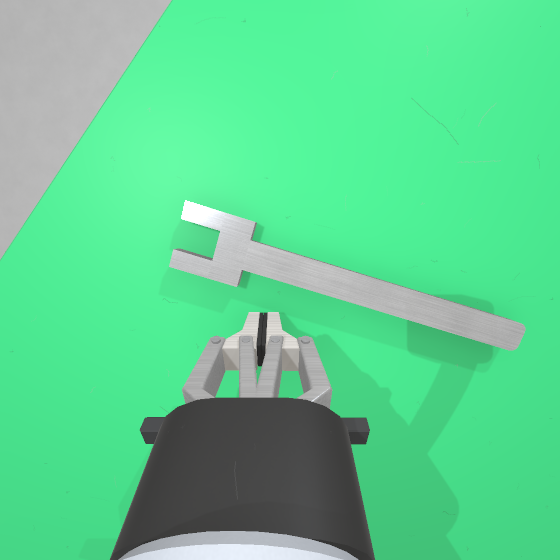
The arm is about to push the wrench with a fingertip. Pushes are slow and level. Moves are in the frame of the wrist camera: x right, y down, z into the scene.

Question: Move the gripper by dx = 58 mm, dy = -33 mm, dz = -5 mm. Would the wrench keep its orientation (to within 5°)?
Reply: Yes

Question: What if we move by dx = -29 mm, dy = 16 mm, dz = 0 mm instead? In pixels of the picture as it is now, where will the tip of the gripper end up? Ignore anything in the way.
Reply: (215, 350)
